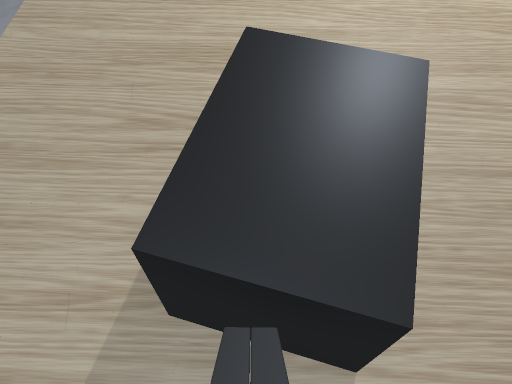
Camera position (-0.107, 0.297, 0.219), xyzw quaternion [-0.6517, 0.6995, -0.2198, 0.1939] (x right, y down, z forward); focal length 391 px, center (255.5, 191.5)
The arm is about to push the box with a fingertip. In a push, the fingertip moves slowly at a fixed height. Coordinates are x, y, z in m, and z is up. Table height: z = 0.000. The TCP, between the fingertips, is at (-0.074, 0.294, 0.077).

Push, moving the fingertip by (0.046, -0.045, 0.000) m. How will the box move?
It slides, and turns counterclockwise by about 20° (seen from above).

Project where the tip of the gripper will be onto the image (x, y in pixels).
(348, 218)

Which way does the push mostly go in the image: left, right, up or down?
up

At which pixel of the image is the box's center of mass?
(297, 189)

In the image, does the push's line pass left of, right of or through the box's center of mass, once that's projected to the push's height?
Right of it

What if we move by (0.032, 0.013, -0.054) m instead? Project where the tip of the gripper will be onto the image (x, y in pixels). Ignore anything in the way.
(219, 301)

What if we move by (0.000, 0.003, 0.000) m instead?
(240, 340)
